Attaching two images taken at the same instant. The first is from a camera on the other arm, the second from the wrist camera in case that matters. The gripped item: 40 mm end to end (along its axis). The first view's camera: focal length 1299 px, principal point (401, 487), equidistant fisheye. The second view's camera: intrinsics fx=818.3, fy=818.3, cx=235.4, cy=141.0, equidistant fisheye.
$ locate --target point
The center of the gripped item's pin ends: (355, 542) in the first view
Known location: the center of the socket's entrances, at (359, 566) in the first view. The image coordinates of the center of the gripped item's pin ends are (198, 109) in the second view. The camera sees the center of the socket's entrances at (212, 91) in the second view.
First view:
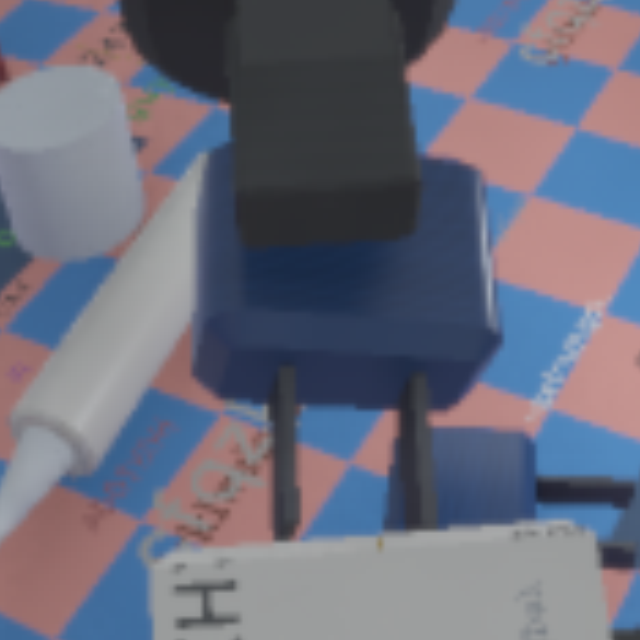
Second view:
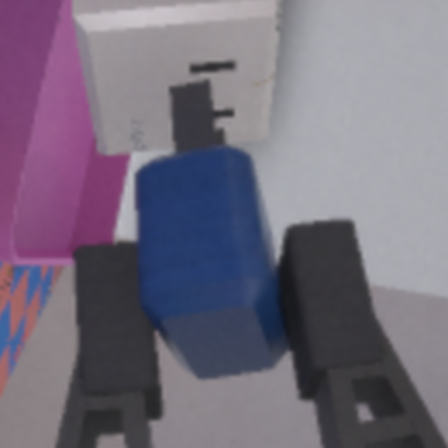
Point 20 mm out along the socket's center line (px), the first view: (339, 363)
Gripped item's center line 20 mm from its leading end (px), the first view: (345, 349)
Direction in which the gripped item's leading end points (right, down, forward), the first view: [0.06, 0.92, -0.38]
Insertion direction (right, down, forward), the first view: [0.10, 0.93, -0.35]
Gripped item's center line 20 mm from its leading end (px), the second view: (209, 216)
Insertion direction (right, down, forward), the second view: [-0.14, -0.82, 0.55]
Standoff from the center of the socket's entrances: 3 mm
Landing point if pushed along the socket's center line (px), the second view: (196, 93)
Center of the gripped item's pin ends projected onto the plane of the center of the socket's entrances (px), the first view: (358, 575)
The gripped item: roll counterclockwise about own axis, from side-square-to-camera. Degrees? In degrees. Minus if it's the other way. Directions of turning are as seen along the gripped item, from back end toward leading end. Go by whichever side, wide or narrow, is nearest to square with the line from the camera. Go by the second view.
8
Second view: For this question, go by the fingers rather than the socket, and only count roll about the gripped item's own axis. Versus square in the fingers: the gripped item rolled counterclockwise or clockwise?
Counterclockwise
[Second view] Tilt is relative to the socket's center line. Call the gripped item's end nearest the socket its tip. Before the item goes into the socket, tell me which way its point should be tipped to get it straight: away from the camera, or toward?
Toward
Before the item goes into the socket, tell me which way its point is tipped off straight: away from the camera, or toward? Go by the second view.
Away
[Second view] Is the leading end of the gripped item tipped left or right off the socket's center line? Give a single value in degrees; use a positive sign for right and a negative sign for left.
2
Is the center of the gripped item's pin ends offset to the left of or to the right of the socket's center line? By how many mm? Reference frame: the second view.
Left, 3 mm
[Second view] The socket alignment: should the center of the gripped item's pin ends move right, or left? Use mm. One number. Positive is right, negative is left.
3
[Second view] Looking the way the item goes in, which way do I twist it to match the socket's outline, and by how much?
Clockwise, 11°
